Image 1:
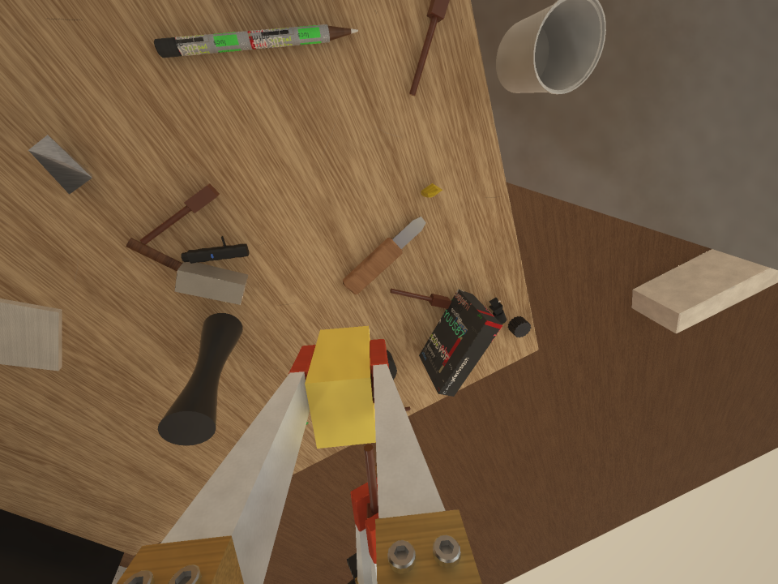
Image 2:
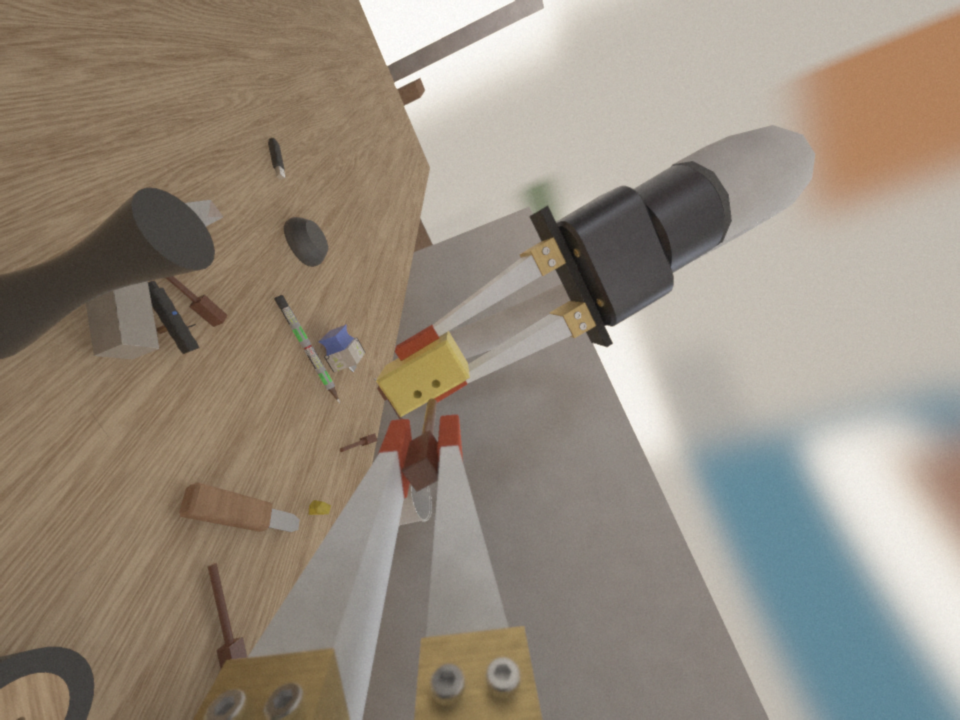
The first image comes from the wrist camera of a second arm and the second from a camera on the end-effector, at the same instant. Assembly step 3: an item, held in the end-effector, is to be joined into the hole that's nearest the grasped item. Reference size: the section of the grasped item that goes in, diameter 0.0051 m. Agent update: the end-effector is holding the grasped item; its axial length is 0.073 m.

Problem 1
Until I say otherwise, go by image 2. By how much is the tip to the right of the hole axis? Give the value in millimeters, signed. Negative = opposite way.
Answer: -1
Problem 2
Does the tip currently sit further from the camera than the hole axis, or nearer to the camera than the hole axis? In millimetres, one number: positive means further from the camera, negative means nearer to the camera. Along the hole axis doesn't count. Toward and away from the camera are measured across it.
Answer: 3
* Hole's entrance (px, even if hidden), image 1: (360, 417)
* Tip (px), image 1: (368, 447)
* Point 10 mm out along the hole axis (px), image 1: (362, 432)
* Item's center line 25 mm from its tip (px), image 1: (371, 480)
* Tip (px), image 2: (432, 402)
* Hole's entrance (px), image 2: (435, 383)
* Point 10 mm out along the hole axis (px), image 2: (435, 389)
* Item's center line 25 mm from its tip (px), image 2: (429, 421)
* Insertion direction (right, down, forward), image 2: [-0.07, -0.27, 0.96]
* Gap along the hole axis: 23 mm
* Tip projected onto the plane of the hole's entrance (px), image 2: (434, 388)
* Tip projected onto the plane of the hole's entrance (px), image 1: (364, 413)
